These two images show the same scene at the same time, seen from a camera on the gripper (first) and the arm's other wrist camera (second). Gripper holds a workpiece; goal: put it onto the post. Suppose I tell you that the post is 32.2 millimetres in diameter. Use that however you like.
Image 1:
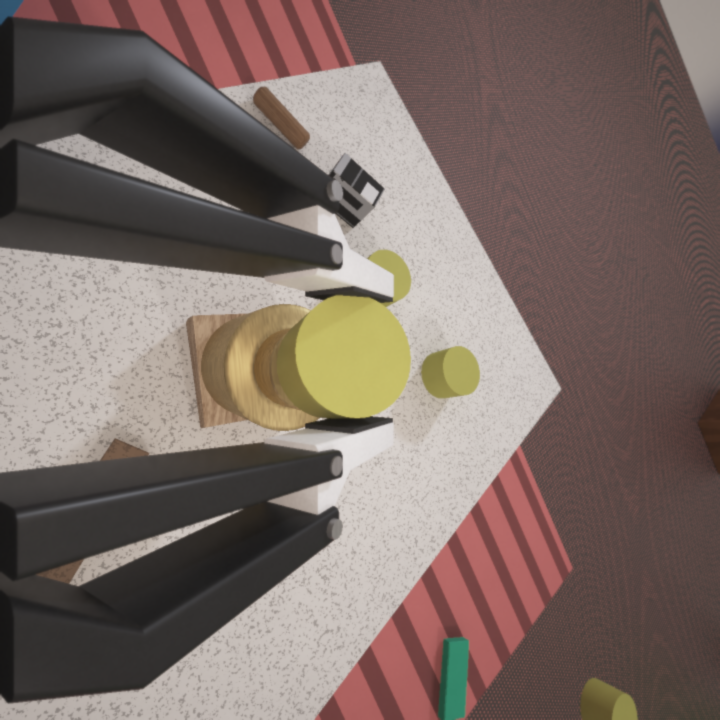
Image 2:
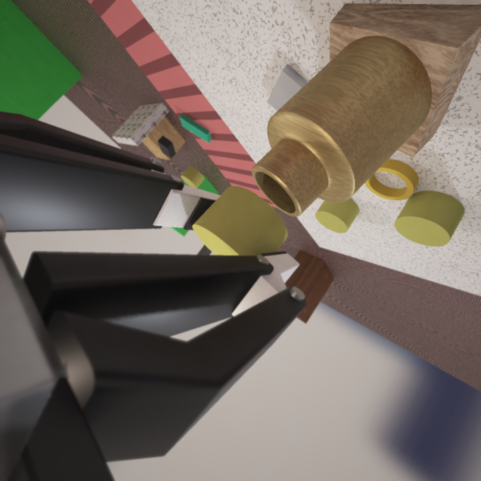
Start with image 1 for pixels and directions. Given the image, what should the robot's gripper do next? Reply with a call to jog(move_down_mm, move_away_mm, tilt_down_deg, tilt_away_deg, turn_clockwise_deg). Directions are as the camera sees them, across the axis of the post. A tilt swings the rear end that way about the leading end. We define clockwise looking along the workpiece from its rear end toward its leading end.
jog(1.1, -0.1, 8, 8, 0)
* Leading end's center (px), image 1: (328, 365)
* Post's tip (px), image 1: (311, 368)
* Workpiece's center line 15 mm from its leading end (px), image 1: (345, 359)
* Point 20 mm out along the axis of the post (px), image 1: (337, 369)
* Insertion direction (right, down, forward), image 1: [-0.53, 0.00, 0.85]
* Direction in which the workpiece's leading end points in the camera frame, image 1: [-0.41, 0.15, 0.90]
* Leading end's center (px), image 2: (256, 214)
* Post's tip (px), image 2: (274, 193)
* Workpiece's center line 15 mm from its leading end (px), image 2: (235, 237)
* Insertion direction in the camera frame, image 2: [0.71, -0.70, 0.09]
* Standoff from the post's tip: 13.8 mm
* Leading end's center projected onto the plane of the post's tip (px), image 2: (276, 194)
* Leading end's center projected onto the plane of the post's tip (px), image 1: (312, 365)

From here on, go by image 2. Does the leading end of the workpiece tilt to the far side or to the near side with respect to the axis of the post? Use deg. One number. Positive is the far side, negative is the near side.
10

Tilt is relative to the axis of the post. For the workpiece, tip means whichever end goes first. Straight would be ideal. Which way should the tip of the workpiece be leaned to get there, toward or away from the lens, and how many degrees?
Toward the lens, 10°
